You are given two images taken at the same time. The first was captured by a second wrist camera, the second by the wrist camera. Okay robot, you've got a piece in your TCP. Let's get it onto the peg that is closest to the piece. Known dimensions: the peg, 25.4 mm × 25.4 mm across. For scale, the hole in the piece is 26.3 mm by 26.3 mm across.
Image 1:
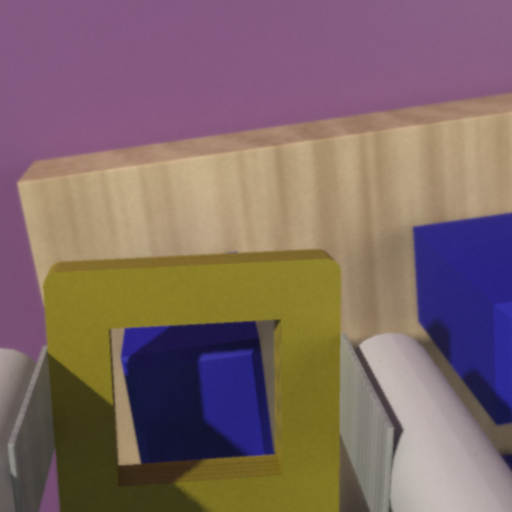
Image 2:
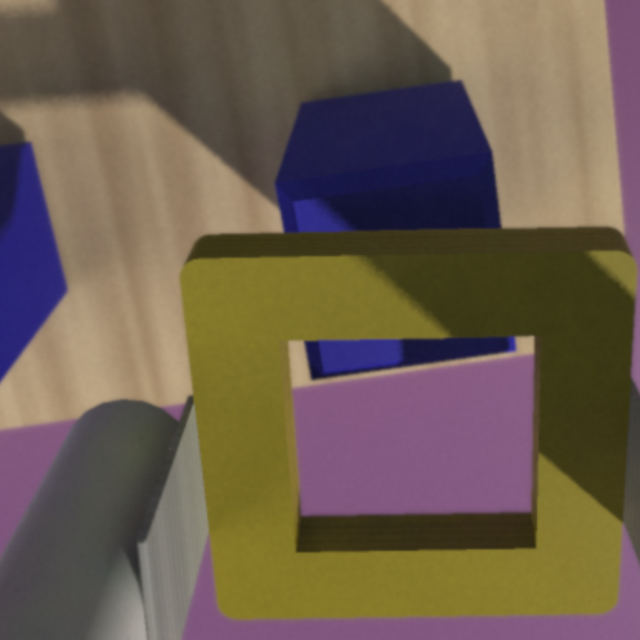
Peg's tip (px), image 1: (200, 414)
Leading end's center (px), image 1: (195, 386)
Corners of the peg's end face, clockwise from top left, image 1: (132, 371), (251, 354), (264, 455), (151, 472)
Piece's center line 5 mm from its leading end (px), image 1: (197, 400)
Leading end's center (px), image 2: (413, 415)
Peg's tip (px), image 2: (399, 275)
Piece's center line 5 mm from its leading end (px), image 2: (413, 441)
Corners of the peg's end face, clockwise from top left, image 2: (293, 201), (479, 175), (500, 345), (323, 371)
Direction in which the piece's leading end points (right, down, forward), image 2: [0.00, -0.37, 0.93]
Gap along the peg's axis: 11.3 mm
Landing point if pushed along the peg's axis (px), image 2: (410, 370)
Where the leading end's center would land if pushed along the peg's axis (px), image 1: (193, 354)
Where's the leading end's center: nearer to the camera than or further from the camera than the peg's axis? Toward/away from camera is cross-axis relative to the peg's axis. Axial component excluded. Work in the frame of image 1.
Nearer
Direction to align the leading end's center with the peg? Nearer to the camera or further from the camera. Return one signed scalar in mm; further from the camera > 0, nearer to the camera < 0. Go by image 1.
12.3
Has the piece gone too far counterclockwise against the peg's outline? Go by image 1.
No
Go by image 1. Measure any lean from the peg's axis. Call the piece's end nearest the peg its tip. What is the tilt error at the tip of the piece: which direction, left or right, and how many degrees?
Left, 3°
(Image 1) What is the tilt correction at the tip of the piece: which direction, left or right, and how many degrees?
Right, 3°
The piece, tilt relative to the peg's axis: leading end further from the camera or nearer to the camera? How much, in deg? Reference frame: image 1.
5 deg further
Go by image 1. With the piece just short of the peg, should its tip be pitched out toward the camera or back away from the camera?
Out toward the camera
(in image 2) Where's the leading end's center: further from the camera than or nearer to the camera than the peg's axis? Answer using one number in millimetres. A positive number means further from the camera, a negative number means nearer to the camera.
12.3
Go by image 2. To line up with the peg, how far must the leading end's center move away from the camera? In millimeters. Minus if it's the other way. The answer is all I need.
-12.3
